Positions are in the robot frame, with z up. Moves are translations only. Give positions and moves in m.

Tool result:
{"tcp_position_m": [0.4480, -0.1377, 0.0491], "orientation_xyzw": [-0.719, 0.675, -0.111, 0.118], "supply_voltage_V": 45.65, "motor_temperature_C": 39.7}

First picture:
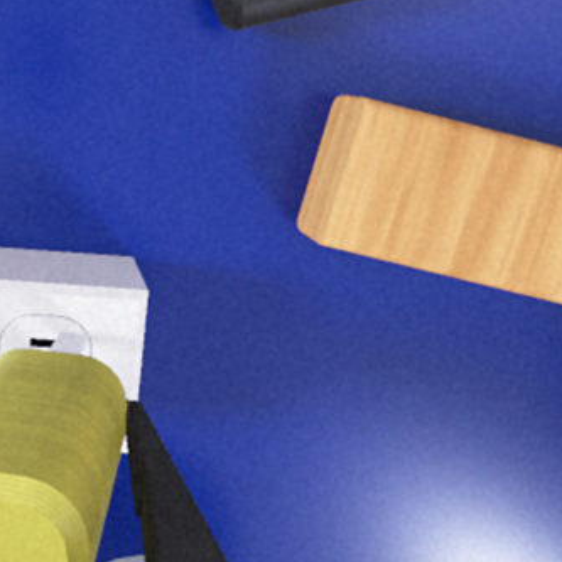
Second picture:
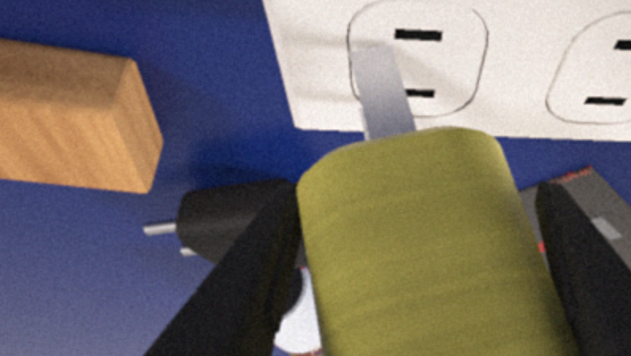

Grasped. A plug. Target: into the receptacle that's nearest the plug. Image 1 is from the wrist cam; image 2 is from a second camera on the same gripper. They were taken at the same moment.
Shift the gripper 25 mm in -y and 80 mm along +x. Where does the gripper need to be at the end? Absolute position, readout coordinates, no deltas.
[0.5280, -0.1627, 0.0491]
